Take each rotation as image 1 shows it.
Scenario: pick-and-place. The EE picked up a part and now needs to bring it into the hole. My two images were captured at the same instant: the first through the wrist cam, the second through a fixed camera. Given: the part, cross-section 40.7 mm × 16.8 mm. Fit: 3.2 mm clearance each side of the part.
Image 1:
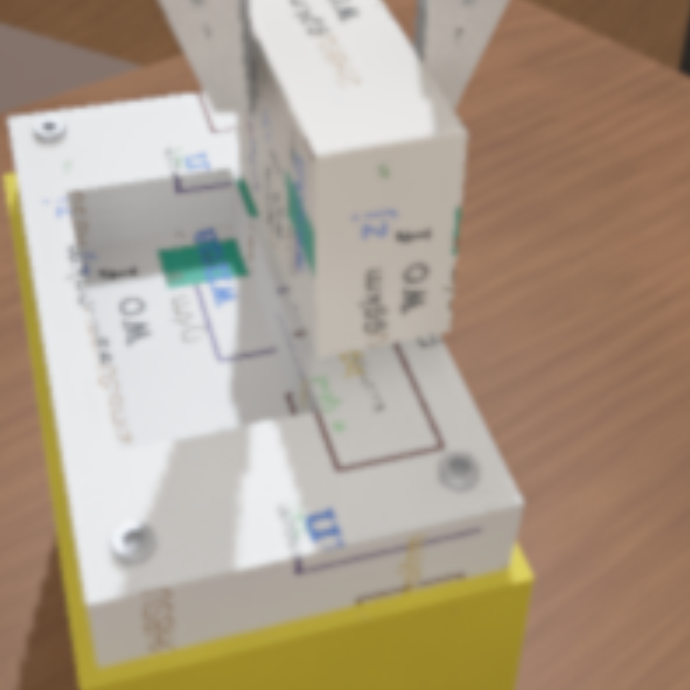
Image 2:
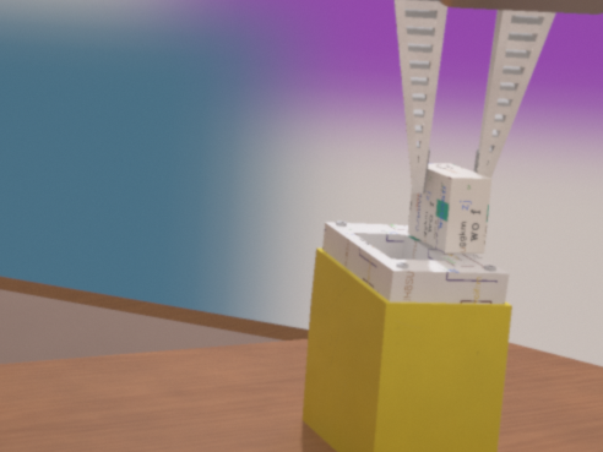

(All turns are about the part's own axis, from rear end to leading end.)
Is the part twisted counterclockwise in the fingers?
Yes
